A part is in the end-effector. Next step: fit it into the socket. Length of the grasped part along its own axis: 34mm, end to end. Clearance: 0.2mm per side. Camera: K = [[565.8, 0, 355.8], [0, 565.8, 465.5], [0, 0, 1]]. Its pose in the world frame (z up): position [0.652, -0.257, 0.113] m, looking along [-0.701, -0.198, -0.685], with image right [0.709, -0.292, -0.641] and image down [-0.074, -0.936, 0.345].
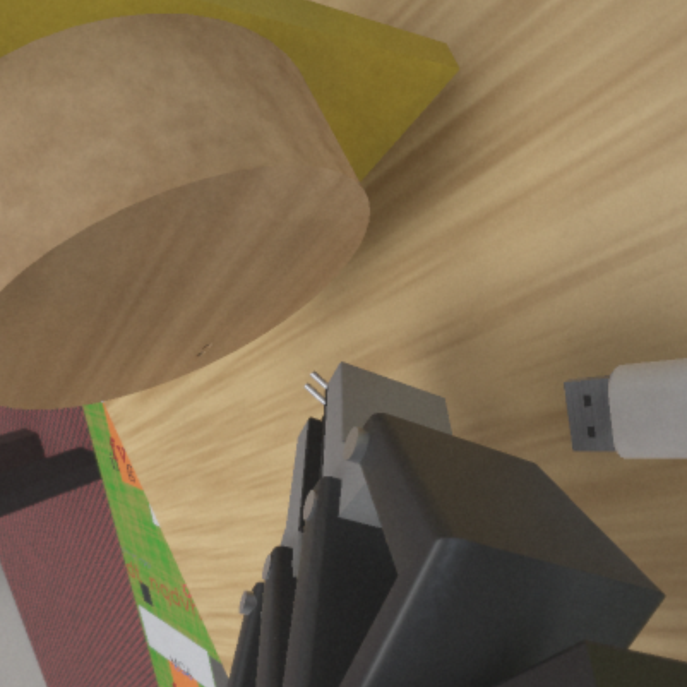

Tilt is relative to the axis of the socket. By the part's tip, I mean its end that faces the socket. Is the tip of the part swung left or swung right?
It's swung left.

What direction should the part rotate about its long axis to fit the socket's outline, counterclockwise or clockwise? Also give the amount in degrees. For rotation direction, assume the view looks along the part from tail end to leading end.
Can't tell exactly from this view: somewhere between 14° clockwise and 19° counterclockwise. A closer look or another angle would help.

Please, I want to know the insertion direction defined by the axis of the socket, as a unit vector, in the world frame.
[-0.27, 0.96, 0.00]

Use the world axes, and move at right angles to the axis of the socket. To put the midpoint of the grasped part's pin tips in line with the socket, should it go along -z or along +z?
+z

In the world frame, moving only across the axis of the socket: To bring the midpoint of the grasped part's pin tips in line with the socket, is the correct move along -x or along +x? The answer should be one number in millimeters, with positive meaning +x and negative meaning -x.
-15

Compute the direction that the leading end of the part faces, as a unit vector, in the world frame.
[-0.55, 0.82, 0.17]

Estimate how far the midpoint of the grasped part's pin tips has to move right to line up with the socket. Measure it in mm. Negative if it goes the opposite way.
-16

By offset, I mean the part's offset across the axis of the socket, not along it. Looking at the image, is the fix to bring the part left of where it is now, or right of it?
The fix is to bring it left.

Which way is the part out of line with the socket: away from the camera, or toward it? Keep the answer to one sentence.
It is out of line toward the camera.

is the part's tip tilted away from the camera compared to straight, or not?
yes
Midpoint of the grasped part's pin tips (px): (309, 379)
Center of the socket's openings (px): (203, 350)
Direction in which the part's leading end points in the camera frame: [-0.73, -0.67, 0.11]
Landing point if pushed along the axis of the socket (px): (269, 305)
